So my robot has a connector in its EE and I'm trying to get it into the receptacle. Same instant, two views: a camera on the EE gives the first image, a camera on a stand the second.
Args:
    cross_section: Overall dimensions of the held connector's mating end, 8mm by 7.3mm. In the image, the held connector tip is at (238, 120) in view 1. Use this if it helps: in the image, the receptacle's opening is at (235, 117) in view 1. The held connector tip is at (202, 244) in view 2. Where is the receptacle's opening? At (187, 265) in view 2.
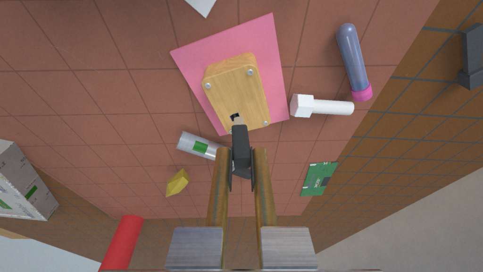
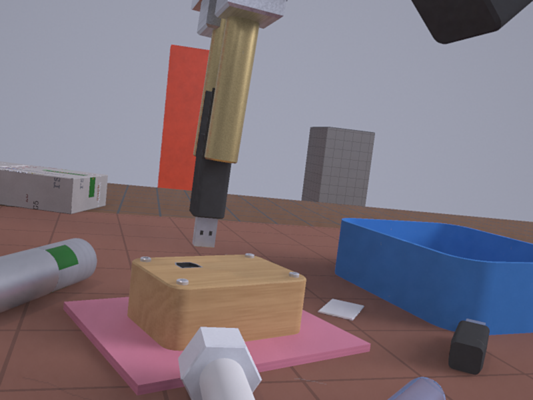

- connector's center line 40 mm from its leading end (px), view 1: (242, 159)
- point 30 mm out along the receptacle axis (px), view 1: (235, 143)
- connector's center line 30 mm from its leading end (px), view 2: (212, 169)
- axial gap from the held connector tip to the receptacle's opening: 9 mm
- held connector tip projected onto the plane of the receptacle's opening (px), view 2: (200, 267)
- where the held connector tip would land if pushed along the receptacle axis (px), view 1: (238, 113)

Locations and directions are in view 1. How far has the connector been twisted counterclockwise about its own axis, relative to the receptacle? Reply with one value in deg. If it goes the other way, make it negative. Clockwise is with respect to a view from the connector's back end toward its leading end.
-18

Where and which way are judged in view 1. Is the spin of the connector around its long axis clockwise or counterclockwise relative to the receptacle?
clockwise

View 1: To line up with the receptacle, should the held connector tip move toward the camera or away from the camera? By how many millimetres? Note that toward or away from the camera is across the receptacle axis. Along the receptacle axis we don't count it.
away, 5 mm

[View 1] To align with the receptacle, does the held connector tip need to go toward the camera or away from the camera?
away

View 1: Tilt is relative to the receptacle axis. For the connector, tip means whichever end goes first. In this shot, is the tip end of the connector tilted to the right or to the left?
It's tilted to the left.

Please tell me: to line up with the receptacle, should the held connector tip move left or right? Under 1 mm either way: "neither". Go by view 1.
left

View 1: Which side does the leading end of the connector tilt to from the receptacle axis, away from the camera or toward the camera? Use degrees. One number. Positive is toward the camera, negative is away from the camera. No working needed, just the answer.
-1

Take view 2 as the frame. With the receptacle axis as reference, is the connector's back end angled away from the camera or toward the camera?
toward
